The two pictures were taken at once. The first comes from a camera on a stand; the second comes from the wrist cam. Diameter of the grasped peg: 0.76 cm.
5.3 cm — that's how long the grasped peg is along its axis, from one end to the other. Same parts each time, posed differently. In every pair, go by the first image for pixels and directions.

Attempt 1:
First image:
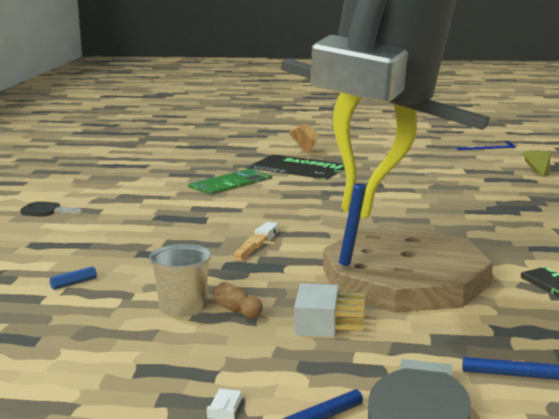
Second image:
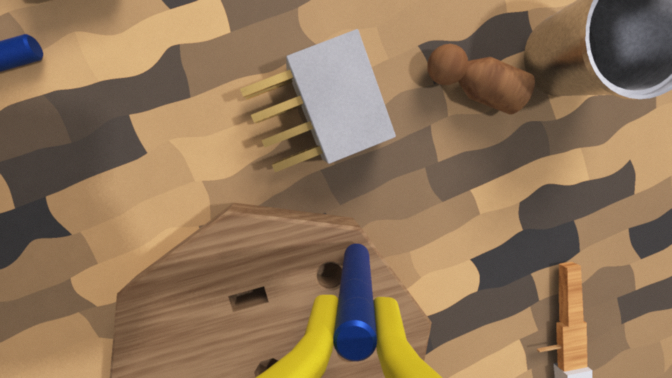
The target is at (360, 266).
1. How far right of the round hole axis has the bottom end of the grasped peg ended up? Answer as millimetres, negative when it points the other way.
-10.1
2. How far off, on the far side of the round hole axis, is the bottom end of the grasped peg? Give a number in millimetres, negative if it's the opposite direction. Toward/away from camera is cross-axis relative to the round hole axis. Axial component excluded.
-3.9
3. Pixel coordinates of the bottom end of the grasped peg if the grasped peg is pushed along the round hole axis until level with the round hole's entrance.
(344, 268)

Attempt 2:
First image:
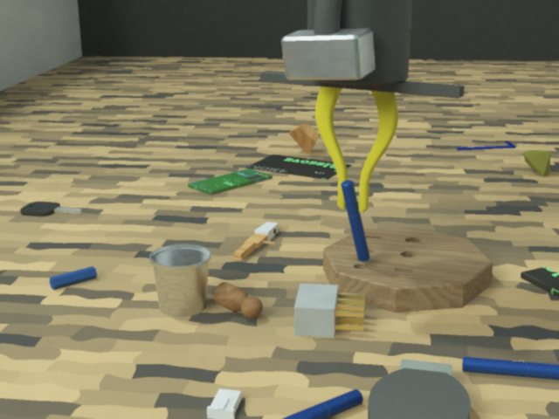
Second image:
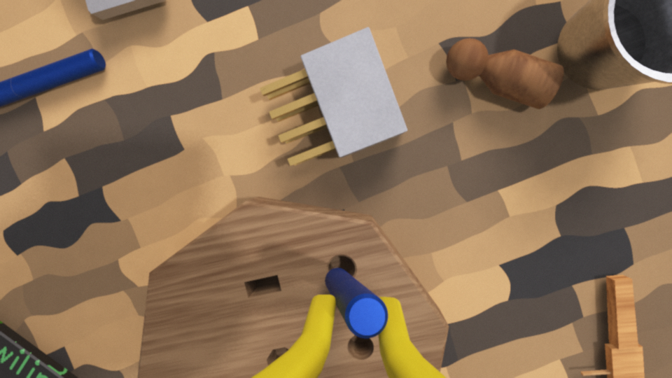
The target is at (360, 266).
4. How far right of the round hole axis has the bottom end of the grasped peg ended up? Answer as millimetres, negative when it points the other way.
2.0
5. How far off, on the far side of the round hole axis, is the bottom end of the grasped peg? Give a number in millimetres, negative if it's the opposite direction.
1.6
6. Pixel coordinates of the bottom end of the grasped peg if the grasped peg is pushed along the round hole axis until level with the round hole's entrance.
(364, 265)

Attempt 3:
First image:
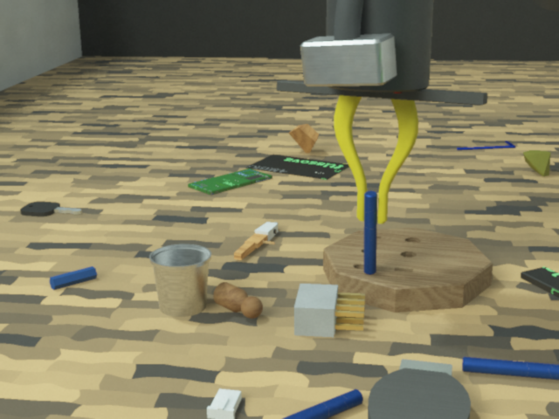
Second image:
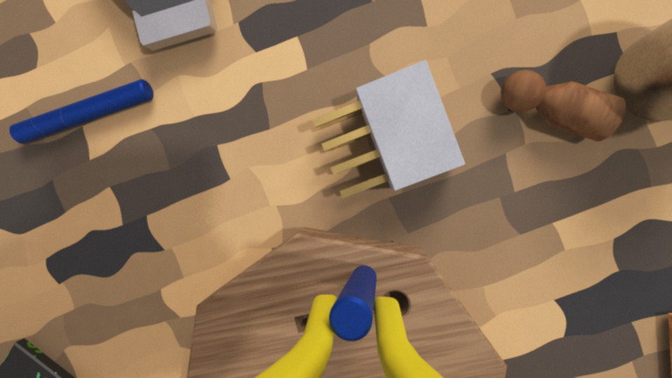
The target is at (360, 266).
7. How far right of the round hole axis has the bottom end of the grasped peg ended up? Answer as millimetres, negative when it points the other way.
5.6
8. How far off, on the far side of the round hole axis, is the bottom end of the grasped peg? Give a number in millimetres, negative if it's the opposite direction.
-11.7
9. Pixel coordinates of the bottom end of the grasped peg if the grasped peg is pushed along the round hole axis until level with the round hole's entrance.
(369, 273)

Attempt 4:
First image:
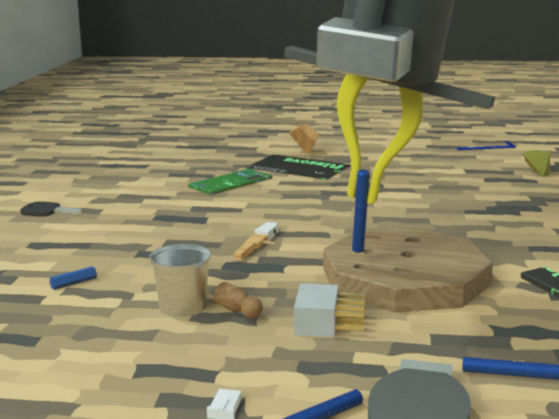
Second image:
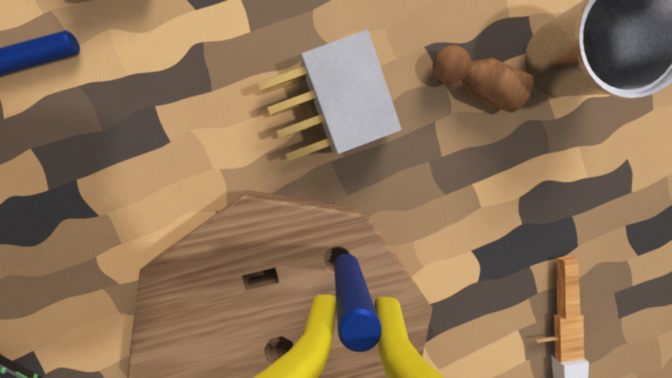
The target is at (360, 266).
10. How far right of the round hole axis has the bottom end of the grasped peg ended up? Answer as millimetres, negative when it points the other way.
-2.0
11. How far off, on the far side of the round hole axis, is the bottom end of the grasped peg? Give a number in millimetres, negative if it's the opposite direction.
-0.8
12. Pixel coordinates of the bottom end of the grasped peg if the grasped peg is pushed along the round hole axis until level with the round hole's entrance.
(357, 266)
